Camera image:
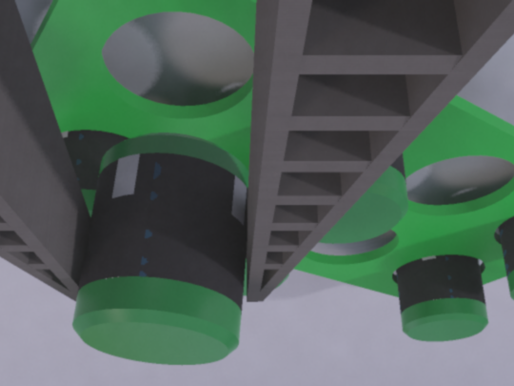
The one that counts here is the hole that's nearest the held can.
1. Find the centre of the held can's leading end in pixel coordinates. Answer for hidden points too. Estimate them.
(177, 171)

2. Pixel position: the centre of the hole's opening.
(179, 71)

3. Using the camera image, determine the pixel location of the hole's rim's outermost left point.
(100, 66)

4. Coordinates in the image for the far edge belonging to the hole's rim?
(178, 118)

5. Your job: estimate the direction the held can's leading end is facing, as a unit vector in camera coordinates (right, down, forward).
[0.08, -0.93, 0.36]

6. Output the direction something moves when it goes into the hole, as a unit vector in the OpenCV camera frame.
[0.00, -0.93, 0.37]

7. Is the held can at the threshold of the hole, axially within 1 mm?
no

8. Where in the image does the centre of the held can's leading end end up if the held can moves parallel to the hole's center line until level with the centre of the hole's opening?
(181, 70)

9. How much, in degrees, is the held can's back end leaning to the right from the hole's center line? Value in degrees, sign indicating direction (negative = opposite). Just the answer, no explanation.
-5

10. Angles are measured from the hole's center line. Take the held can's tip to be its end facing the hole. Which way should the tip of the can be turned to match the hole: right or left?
Left
